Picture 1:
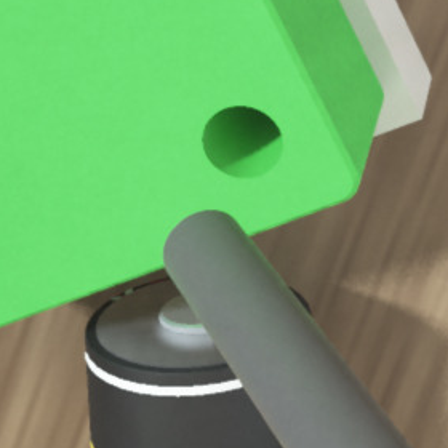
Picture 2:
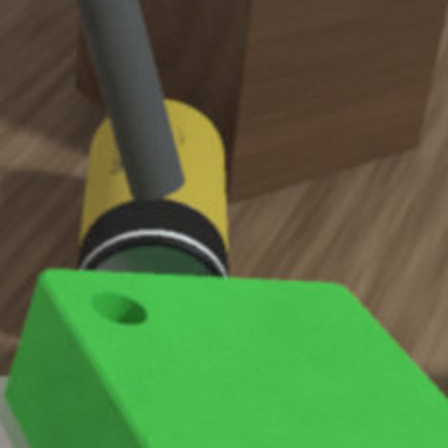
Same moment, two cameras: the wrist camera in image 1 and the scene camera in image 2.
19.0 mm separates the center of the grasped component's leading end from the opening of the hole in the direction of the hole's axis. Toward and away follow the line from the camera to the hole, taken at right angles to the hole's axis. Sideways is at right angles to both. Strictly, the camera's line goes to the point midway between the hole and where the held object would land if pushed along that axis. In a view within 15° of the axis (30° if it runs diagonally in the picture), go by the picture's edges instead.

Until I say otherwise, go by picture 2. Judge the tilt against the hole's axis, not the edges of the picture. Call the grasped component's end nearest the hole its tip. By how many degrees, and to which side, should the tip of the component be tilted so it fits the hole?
31° to the left

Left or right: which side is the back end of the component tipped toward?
Left

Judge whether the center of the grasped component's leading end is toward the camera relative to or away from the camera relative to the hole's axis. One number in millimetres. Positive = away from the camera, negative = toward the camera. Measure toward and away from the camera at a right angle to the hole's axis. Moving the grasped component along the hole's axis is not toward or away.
1.3

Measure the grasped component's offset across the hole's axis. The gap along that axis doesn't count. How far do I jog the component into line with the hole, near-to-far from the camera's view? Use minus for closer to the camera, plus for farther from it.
-1.3 mm
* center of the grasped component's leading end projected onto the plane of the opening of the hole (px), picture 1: (244, 153)
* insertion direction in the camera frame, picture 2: [-0.25, 0.82, 0.51]
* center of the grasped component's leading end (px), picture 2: (157, 187)
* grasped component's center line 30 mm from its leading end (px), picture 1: (328, 421)
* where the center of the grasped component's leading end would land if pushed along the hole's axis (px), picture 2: (118, 303)
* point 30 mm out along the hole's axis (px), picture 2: (184, 117)
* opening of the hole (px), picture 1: (242, 142)
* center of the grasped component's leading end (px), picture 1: (203, 247)
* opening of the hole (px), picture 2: (119, 308)
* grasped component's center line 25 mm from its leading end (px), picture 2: (110, 13)
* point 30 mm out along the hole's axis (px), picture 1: (170, 298)

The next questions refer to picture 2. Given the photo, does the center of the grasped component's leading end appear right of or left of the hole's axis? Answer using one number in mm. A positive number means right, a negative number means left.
-0.4
